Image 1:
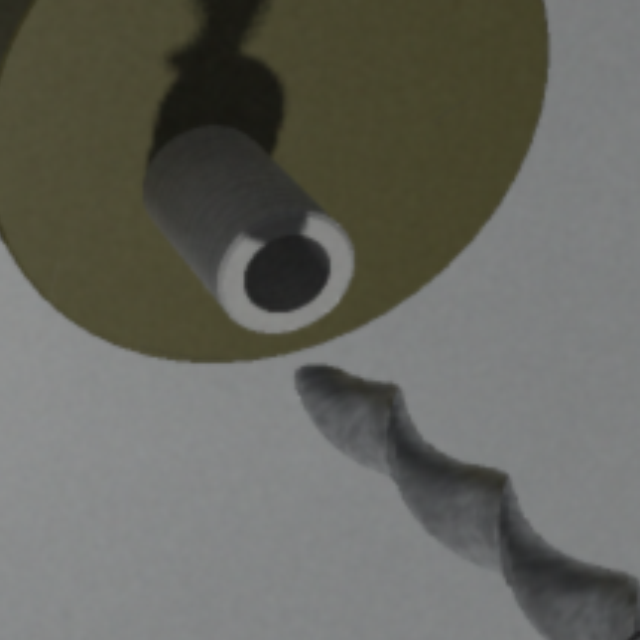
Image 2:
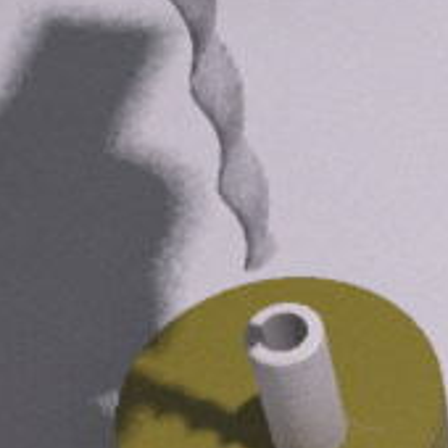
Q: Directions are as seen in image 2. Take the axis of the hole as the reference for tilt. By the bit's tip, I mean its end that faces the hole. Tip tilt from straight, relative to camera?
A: 5° toward the camera.
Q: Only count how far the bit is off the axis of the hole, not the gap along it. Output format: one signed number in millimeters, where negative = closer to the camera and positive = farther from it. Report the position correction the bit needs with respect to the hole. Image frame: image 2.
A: 3.1
